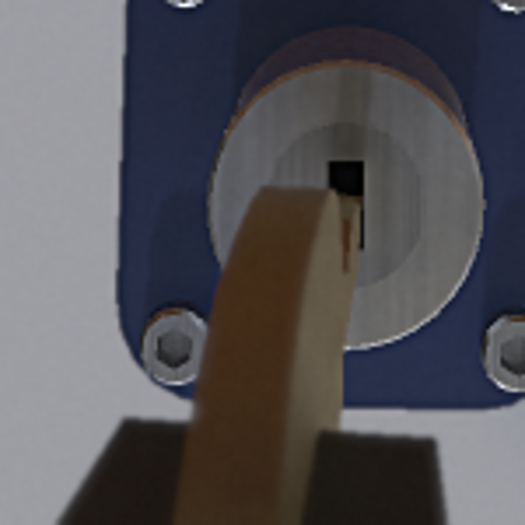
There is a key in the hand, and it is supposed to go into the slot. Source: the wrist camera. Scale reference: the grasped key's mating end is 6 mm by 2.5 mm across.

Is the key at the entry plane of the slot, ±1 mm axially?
Yes
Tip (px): [345, 207]
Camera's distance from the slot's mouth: 8.7 cm
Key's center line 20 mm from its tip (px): [312, 360]
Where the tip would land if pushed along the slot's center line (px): [345, 206]
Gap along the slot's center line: 0.3 mm
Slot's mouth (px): [345, 204]

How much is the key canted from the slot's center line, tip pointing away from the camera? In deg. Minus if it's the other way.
-2

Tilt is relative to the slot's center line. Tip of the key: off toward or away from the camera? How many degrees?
Toward, 2°
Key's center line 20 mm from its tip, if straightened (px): [335, 350]
